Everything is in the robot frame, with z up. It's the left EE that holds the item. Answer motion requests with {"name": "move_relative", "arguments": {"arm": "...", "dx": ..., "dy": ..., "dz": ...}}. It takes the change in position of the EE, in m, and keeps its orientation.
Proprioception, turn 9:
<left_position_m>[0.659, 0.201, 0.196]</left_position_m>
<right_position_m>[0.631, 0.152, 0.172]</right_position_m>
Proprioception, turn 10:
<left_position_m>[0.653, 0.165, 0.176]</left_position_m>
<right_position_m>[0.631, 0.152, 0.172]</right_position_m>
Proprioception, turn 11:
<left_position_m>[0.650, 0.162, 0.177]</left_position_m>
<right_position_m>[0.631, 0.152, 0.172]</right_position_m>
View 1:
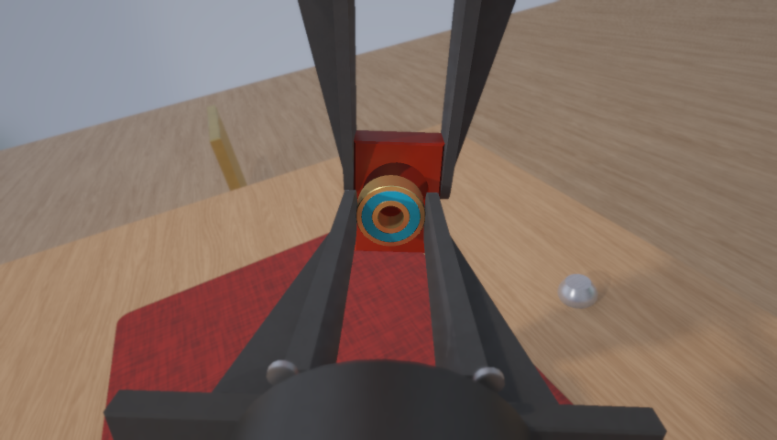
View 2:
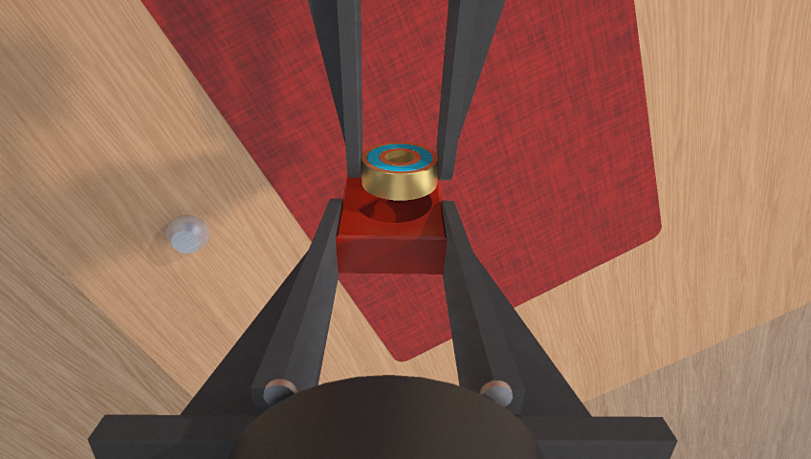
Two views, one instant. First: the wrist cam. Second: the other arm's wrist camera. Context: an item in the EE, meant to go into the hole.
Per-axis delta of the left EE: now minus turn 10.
[-0.003, -0.003, 0.001]
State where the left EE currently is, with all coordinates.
[0.650, 0.162, 0.177]
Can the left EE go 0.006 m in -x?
{"name": "move_relative", "arguments": {"arm": "left", "dx": -0.006, "dy": 0.000, "dz": 0.000}}
